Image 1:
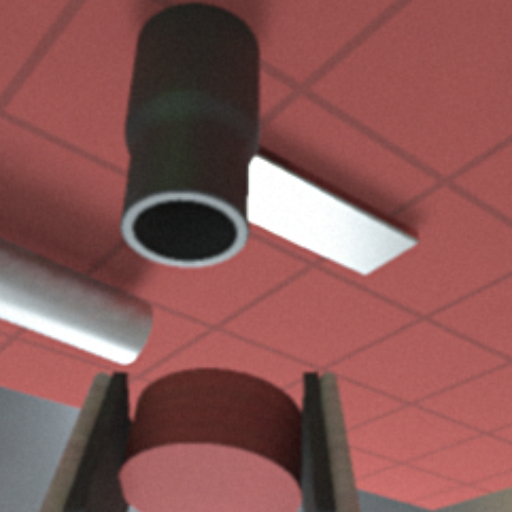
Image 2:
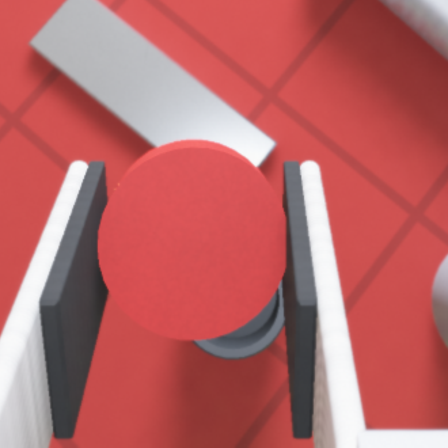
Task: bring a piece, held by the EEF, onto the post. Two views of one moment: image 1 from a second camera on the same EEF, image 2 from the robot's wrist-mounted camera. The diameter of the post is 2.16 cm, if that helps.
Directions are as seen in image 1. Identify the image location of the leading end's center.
(219, 418)
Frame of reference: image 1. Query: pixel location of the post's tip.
(185, 232)
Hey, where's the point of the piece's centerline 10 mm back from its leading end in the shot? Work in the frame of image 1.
(212, 474)
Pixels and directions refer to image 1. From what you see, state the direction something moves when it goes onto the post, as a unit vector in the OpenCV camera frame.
[0.00, -0.82, 0.58]
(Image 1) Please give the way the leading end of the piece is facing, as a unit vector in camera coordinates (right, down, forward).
[0.07, -0.69, 0.72]
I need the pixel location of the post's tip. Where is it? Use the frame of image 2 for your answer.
(233, 299)
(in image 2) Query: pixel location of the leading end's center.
(193, 224)
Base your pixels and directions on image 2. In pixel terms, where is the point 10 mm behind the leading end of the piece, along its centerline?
(194, 238)
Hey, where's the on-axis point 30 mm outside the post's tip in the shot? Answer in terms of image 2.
(230, 319)
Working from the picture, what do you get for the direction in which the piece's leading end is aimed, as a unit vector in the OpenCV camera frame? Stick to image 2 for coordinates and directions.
[-0.07, 0.04, 1.00]
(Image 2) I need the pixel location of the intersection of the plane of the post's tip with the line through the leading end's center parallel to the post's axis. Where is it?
(202, 223)
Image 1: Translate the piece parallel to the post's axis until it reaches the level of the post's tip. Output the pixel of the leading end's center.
(224, 278)
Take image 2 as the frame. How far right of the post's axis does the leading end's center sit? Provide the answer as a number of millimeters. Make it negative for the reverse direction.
-6
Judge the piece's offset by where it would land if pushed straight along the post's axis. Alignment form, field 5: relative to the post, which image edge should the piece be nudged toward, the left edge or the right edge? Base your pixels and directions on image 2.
Right edge
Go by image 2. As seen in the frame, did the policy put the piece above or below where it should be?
Above
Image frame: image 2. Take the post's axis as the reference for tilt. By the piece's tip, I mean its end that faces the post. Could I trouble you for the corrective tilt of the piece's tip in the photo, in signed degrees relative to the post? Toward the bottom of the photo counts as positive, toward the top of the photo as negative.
+11°
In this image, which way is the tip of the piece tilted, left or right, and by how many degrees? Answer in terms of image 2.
Left, 4 degrees
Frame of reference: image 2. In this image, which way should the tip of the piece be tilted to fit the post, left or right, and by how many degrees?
Right, 4 degrees
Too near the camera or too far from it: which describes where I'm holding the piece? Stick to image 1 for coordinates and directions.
Too far from it.
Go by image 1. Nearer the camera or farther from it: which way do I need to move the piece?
Nearer the camera.
